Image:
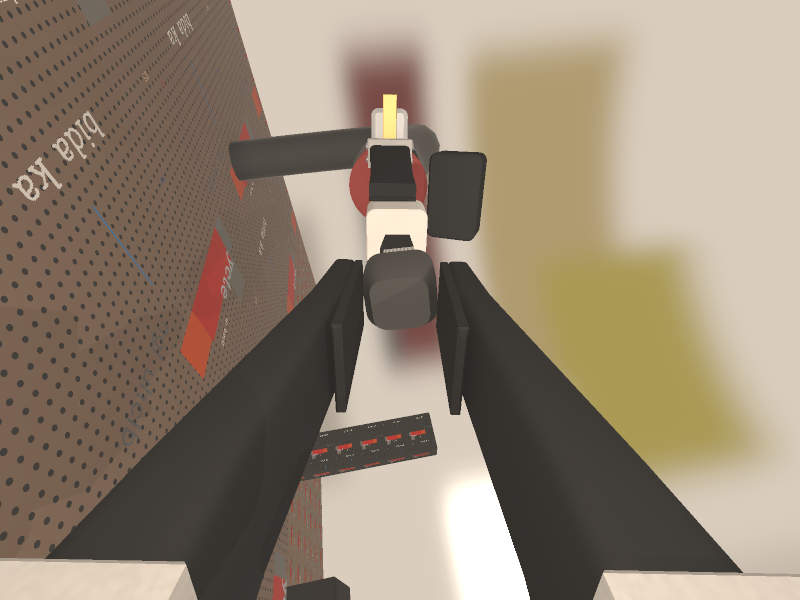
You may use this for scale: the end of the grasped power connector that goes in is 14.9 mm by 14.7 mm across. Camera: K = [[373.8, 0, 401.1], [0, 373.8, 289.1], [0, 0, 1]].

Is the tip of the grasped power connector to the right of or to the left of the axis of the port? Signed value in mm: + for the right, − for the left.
0.9
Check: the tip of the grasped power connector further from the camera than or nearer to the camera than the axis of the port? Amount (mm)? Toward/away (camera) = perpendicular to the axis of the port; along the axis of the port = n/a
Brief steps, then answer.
Tip at (401, 268), port at (397, 250)
Gap along the axis ≈ 35.1 mm
Pushed straight in, it lands at (397, 235)
Its miss has a component of 15.5 px nearer to the camera
Scale that way ≈ 2.15 px/mm
Offset = 15.5 / 2.15 = 7.2 mm
So: 7.2 mm nearer
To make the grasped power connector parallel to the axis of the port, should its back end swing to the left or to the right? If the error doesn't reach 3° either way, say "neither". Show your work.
Tip at (401, 268)
20 mm back along its center line: (400, 290)
If it were straight, that would be at (403, 295)
The difference has a component of 2.8 px to the left
At about 3.3 px/mm, that's 2.8 / 3.3 = 0.8 mm
Its back end leans asin(0.8 / 20) = 2° that way, so its tip points to the right
So: neither
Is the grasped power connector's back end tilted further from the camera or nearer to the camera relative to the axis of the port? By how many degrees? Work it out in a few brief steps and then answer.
Tip at (401, 268)
20 mm back along its center line: (400, 290)
If it were straight, that would be at (403, 295)
The difference has a component of 4.6 px nearer to the camera
At about 2.91 px/mm, that's 4.6 / 2.91 = 1.6 mm
Its back end leans asin(1.6 / 20) = 5° that way, so its tip points further from the camera
So: 5° nearer
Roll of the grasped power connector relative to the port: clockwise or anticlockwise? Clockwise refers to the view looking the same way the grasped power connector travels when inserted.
anticlockwise
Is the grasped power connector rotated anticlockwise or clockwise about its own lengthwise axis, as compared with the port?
anticlockwise
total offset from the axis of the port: 7.3 mm
